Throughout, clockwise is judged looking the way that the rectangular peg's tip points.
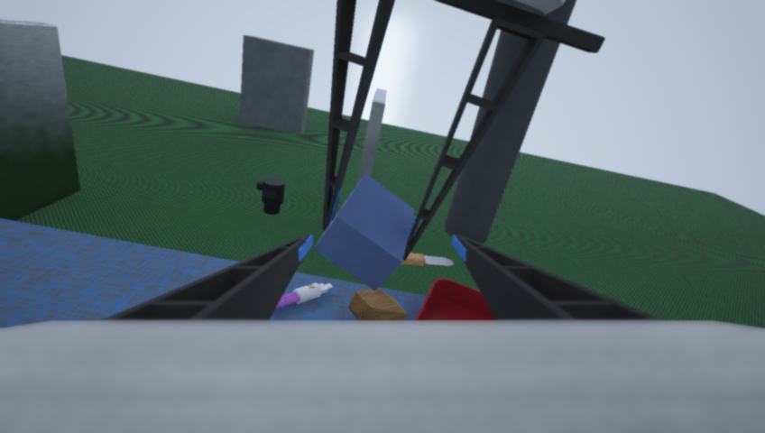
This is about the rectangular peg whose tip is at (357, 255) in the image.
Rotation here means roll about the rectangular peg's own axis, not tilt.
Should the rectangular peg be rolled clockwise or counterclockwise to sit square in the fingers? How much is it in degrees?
18 degrees clockwise

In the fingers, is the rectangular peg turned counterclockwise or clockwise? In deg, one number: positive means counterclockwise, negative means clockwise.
18
